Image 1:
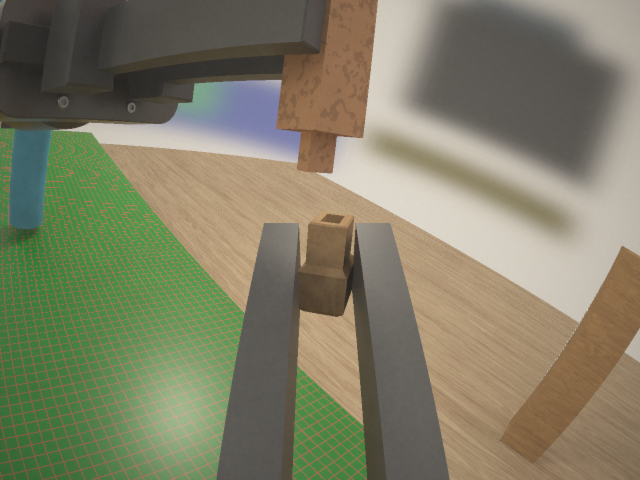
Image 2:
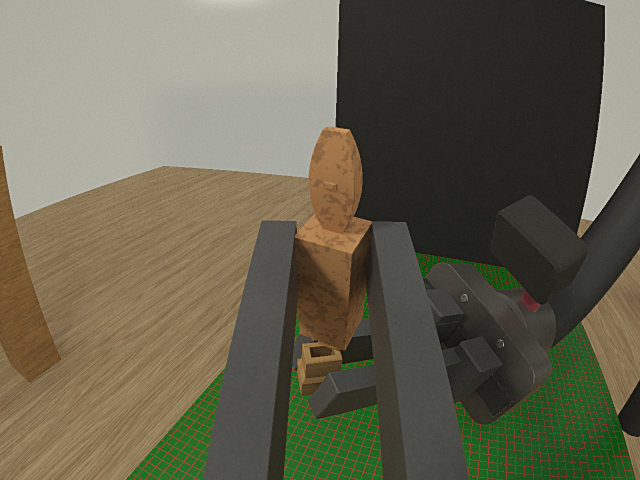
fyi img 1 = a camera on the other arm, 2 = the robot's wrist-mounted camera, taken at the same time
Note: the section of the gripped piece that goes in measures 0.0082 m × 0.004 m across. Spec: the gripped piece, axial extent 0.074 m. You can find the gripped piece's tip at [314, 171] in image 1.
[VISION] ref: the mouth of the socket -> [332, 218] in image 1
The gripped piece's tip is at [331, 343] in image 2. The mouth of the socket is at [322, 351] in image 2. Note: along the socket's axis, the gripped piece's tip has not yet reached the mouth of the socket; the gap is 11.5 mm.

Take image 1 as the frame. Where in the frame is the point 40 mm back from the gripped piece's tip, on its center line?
[332, 17]
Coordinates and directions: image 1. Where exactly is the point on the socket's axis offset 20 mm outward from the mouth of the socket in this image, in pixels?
[339, 139]
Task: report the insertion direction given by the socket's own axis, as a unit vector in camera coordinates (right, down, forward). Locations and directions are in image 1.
[-0.08, 0.95, 0.29]
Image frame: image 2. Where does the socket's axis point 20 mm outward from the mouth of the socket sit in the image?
[326, 316]
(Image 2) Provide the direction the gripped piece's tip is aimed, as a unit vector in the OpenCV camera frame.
[0.00, 0.80, 0.60]
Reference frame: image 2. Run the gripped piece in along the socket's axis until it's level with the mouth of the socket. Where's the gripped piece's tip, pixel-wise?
[328, 362]
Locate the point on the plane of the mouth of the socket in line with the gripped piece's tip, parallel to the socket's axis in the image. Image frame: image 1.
[311, 217]
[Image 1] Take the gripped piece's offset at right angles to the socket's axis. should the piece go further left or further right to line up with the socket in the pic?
further right
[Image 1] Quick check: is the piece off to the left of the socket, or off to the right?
It's off to the left.
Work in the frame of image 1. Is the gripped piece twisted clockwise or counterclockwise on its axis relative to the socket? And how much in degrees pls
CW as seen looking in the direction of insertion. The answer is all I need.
clockwise, 36.0 degrees
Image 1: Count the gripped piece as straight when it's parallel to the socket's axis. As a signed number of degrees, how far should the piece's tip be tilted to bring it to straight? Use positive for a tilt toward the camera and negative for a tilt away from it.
-3.2°
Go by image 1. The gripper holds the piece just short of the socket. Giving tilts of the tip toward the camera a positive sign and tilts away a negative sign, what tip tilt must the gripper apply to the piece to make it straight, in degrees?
-3.2°
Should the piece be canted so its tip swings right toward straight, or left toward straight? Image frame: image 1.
Right
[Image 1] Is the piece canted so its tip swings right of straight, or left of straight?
Left
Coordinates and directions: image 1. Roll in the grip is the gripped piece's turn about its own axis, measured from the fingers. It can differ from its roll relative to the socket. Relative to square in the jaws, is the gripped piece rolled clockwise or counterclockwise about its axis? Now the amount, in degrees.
clockwise, 24.6 degrees
